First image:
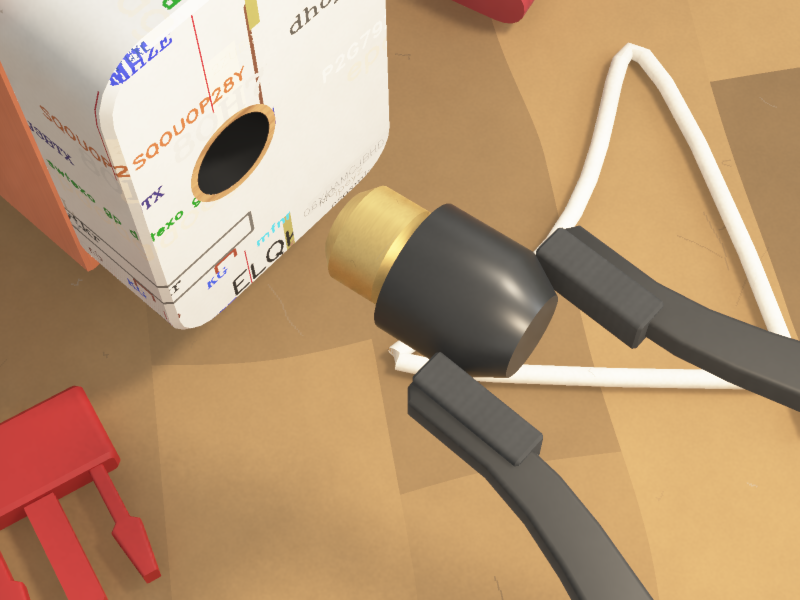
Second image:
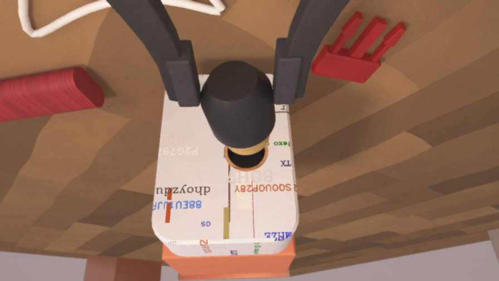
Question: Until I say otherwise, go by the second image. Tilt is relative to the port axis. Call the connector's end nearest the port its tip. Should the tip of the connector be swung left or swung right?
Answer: It should be swung left.
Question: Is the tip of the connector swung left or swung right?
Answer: It's swung right.
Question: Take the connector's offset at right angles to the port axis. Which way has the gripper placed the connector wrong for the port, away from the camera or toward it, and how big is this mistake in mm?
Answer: Toward the camera, 8.8 mm.
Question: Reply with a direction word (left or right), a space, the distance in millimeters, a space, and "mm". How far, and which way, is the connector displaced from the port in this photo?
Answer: right 0.8 mm
